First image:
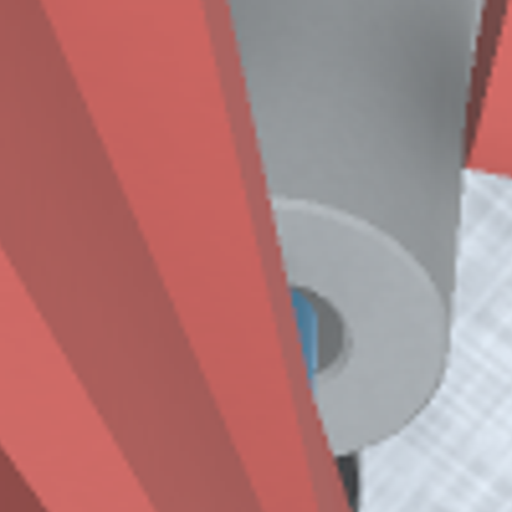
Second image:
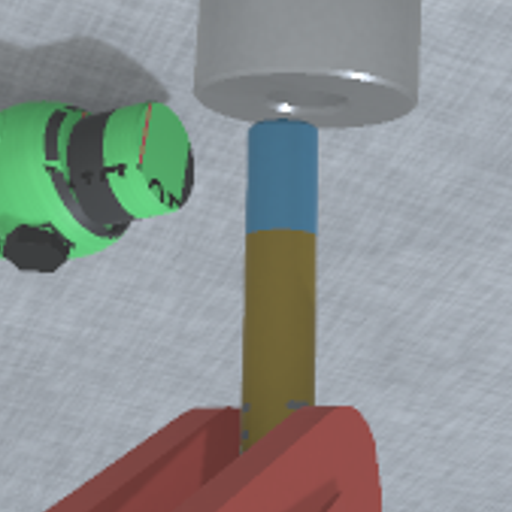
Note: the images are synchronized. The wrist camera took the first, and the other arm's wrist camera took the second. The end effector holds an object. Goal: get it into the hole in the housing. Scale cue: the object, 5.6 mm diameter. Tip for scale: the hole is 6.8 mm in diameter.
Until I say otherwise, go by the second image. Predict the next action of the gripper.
Tilt the object's rear end 2 degrees left, pivoting on its tip. Move the object 2 mm right and 3 mm to the far side. Then slide it straight in.
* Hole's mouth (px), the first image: [282, 338]
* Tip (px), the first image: [265, 319]
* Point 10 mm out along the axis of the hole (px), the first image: [266, 459]
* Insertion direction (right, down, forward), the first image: [-0.01, -0.77, 0.64]
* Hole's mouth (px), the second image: [306, 102]
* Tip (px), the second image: [283, 126]
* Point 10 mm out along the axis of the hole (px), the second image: [300, 221]
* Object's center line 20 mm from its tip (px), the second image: [278, 375]
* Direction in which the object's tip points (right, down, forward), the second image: [-0.04, -0.95, 0.31]
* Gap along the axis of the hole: 3 mm
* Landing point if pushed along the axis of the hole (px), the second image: [285, 90]
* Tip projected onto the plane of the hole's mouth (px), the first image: [270, 283]
